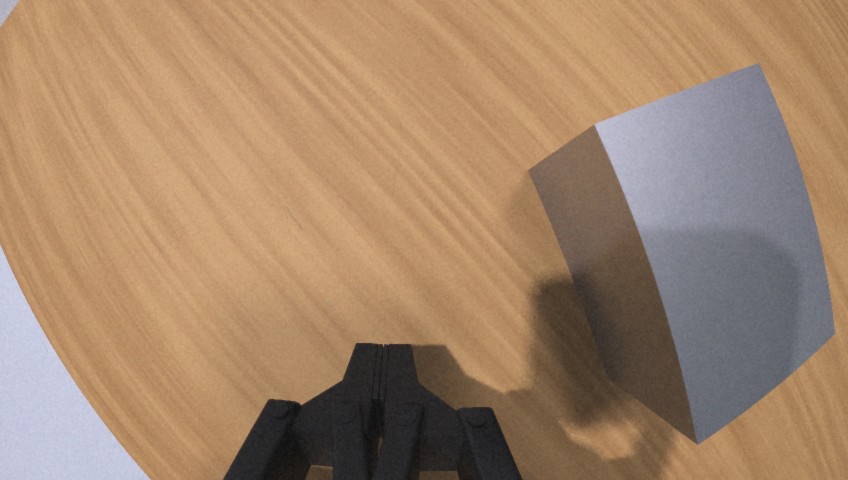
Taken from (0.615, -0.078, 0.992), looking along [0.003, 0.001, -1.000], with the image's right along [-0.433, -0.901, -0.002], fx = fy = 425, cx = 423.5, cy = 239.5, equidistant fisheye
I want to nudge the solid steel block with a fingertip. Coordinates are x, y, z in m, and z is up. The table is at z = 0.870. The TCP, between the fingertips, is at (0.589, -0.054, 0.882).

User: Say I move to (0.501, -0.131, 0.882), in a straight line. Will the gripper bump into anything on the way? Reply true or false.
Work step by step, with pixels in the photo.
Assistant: Path of the gripper's tip: (385, 368) to (703, 472)
Height above the table: 0.012 m to 0.012 m
Nothing is in the way.
Answer: false
